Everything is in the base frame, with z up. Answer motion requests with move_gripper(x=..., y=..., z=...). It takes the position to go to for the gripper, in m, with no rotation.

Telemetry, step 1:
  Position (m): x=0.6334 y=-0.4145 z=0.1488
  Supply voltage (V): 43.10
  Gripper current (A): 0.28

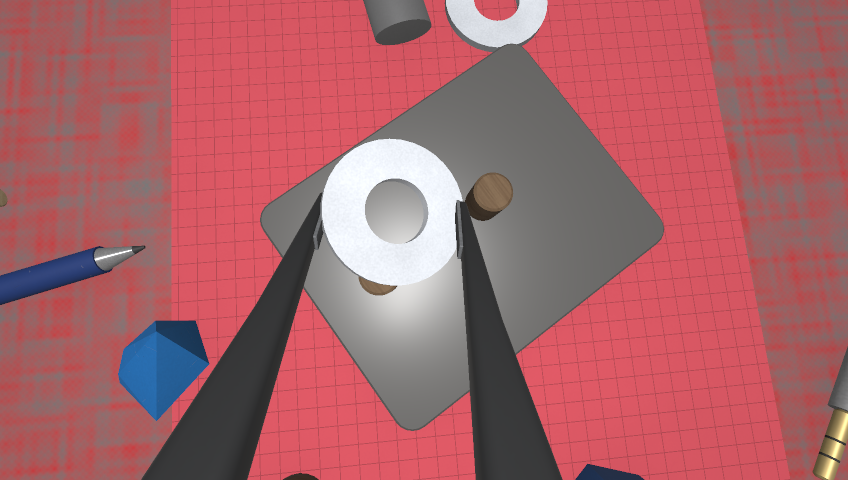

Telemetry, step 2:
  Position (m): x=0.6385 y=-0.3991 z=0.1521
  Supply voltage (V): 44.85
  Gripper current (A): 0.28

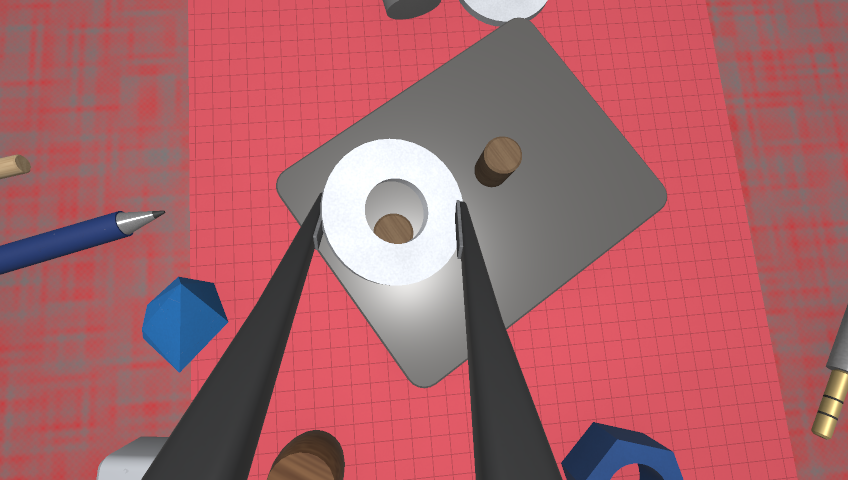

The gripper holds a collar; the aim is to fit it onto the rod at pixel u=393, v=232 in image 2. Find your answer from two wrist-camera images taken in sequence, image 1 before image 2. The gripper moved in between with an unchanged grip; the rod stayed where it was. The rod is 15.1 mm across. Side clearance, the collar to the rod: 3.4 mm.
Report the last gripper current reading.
0.28 A

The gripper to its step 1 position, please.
move_gripper(x=0.6334, y=-0.4145, z=0.1488)

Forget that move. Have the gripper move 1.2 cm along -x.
move_gripper(x=0.6265, y=-0.3991, z=0.1521)
